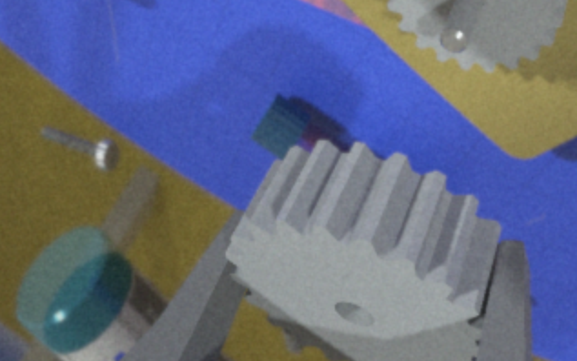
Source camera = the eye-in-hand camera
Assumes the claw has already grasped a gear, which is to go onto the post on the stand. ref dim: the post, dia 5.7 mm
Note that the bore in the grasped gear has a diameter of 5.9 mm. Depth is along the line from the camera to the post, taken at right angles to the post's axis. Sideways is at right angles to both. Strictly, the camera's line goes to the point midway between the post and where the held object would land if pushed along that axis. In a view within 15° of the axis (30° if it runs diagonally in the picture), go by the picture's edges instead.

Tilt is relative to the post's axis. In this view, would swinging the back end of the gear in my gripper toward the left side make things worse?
Yes
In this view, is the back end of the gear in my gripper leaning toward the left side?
Yes
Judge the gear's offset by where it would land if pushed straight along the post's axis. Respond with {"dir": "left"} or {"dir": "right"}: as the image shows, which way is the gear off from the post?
{"dir": "right"}
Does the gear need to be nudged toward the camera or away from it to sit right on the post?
Toward it
